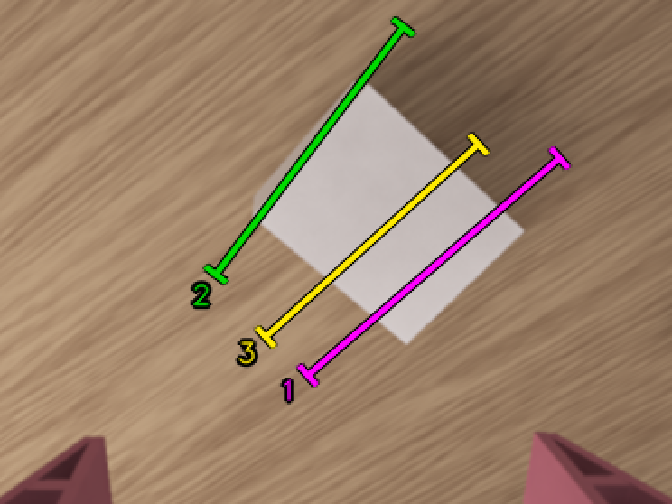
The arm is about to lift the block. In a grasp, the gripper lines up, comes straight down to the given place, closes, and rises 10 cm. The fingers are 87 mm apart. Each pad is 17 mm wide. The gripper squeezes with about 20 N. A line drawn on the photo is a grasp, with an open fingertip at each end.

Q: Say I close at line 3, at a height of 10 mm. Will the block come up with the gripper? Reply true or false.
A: true
